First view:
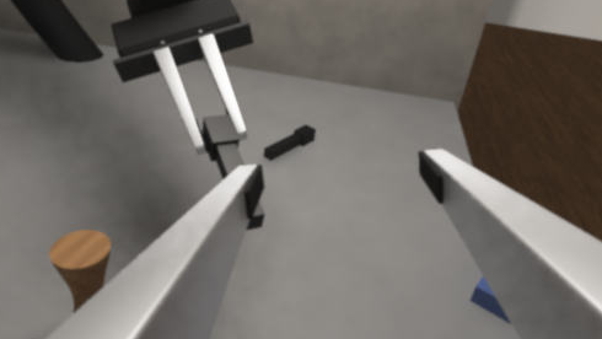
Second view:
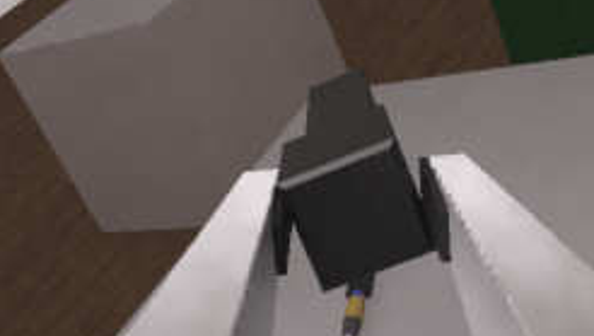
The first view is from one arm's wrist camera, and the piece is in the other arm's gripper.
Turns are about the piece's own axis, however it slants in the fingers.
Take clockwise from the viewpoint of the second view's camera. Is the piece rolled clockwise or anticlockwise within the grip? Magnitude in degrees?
Anticlockwise, 17.2°
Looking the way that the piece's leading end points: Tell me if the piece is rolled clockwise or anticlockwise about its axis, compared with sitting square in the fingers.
Anticlockwise
